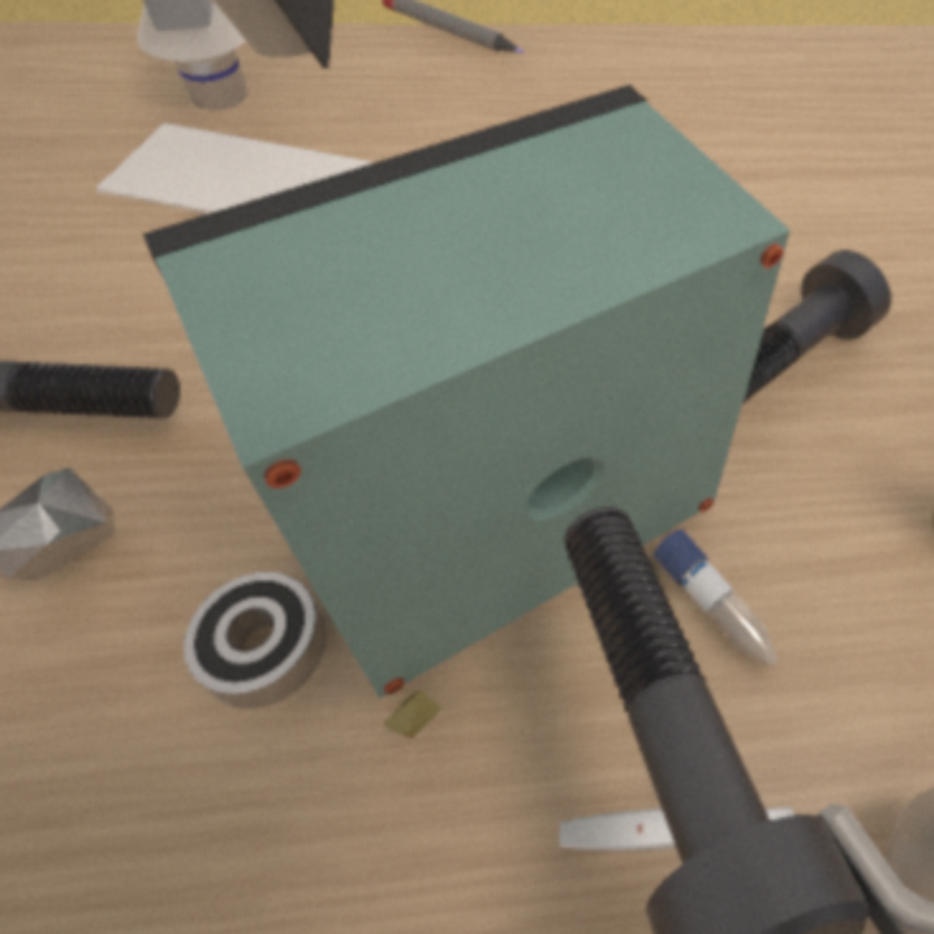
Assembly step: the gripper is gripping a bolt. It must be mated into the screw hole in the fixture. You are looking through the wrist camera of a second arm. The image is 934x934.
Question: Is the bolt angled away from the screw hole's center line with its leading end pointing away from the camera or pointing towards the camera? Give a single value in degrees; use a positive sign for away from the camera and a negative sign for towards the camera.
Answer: 17
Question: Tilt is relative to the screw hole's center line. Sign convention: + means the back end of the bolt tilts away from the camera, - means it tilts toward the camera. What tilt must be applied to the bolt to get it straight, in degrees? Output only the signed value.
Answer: +17
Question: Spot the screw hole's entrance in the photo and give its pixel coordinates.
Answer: [565, 489]
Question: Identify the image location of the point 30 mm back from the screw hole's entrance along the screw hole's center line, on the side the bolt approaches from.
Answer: [624, 575]
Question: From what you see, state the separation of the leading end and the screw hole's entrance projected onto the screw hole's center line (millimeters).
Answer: 13.8 mm
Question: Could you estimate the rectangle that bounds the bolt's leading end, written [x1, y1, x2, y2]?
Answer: [565, 506, 627, 553]
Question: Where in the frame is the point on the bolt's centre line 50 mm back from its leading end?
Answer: [664, 692]
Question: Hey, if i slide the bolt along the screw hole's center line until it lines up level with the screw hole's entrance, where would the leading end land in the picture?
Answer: [571, 493]
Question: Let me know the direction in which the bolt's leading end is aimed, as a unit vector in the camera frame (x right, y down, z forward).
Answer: [-0.34, -0.58, 0.74]
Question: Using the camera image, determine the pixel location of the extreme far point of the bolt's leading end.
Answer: [607, 548]
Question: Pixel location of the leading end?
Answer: [596, 530]
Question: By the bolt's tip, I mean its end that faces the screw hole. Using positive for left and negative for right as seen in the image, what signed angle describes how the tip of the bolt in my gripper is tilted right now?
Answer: -9°
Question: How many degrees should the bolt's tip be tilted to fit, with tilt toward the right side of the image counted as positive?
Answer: -9°
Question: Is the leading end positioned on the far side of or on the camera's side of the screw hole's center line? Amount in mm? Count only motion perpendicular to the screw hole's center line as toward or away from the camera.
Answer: Far side, 3.9 mm
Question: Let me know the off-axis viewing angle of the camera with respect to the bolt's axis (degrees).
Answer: 52°
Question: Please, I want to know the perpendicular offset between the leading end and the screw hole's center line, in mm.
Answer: 3.9 mm
